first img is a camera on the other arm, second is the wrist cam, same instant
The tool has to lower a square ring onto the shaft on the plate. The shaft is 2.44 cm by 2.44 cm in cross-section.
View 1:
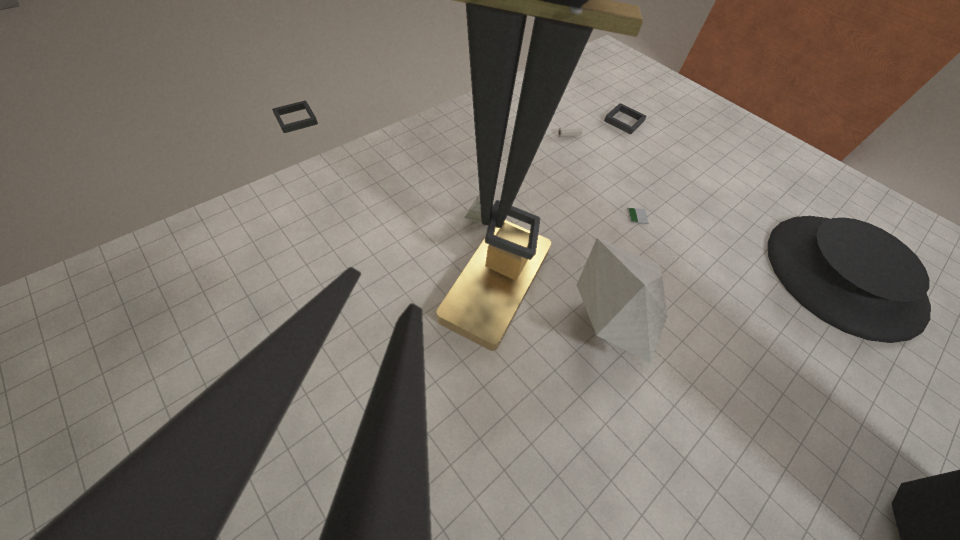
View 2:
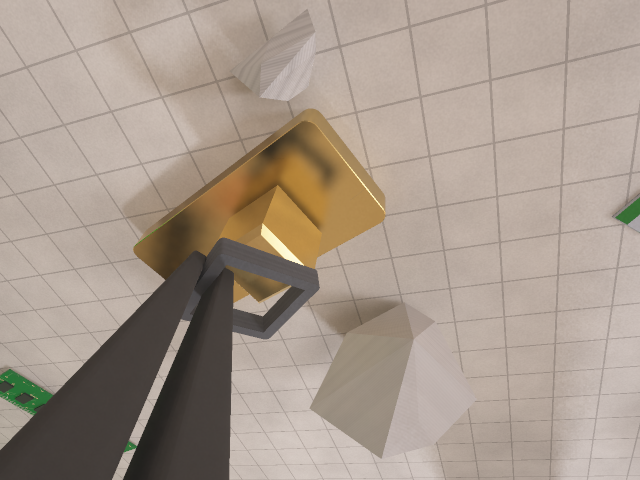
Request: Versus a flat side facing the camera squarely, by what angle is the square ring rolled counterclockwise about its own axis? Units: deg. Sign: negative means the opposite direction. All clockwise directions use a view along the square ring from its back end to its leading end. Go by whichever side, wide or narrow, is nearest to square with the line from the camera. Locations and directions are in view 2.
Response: -27.3
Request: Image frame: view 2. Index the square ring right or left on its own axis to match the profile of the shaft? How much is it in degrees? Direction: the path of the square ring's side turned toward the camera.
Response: Right, 17.1°
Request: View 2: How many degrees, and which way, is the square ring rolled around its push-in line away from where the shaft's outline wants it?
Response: 17.1° counterclockwise.
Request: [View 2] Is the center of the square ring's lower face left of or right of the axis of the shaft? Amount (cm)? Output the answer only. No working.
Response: Left, 0.21 cm
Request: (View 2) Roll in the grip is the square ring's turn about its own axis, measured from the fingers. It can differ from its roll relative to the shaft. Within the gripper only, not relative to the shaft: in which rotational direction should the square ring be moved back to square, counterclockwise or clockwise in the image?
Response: Clockwise
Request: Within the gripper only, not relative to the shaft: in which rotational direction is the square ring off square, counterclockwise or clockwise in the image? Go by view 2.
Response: Counterclockwise
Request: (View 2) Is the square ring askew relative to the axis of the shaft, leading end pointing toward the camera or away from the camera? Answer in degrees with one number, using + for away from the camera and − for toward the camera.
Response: -4.2
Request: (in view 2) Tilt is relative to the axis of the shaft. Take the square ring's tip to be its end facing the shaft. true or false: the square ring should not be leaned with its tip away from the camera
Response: false
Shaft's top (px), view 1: x=512, y=239
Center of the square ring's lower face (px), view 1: x=511, y=232
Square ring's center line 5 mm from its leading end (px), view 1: x=514, y=228
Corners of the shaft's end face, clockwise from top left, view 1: x=505, y=223, x=533, y=235, x=520, y=256, x=492, y=243
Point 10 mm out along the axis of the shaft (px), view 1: x=515, y=229
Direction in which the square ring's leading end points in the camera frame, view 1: [-0.34, 0.48, 0.81]
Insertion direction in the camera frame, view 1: [-0.07, 0.55, 0.83]
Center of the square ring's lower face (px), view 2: x=246, y=285
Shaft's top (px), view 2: x=259, y=270
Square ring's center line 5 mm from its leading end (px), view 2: x=246, y=298
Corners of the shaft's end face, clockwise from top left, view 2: x=215, y=263, x=260, y=234, x=304, y=277, x=258, y=302
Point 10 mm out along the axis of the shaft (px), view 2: x=251, y=292
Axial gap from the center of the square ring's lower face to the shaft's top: 0.76 cm
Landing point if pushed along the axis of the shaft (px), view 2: x=253, y=269
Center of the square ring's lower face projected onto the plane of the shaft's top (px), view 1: x=509, y=239
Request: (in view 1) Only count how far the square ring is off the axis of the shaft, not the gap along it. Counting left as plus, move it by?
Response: -1.9 mm
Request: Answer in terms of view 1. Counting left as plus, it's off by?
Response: 1.9 mm
